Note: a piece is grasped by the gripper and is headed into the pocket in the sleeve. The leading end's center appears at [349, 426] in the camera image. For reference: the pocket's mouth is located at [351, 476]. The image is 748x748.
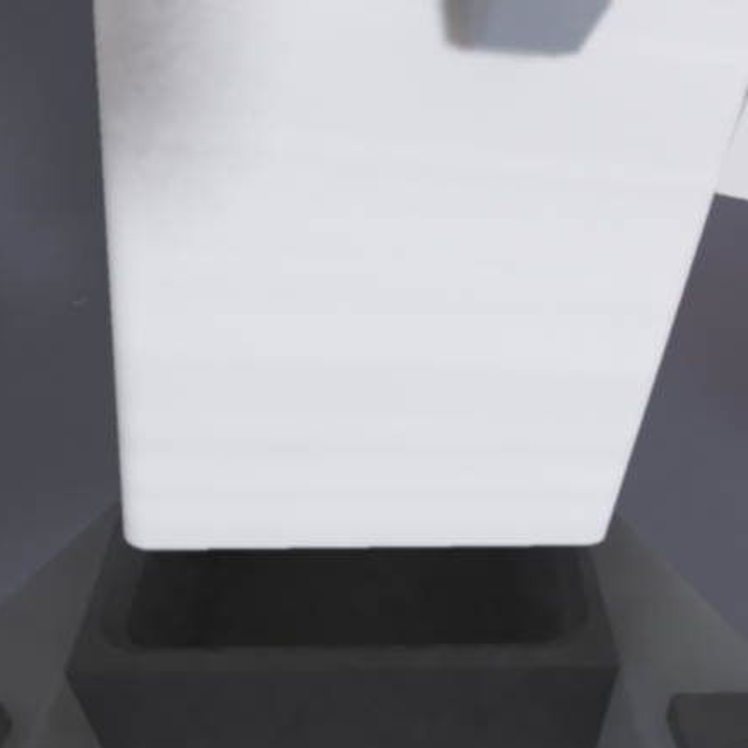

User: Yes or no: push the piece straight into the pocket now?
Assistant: No. Tilt the piece's rear end 9° to the left and 10° nearer to the camera, pivoting on its leading end. Roll it 9° clockwise, as seen from its rear end. Move the piece 2.5 mm further from the camera. Then push it straight in.

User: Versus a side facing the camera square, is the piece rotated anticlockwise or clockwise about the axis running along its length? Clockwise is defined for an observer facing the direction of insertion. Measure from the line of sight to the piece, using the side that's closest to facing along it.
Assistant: Anticlockwise

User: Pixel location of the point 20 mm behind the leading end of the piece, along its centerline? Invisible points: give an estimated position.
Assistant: [370, 239]

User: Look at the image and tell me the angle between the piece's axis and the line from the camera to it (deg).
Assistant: 61

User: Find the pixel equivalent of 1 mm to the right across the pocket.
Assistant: 8.6

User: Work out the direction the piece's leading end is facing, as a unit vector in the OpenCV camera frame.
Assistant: [-0.12, 0.85, 0.51]

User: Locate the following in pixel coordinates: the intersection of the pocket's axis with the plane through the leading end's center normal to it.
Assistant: [346, 411]

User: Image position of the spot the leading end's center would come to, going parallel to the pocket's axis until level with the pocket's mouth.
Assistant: [354, 491]
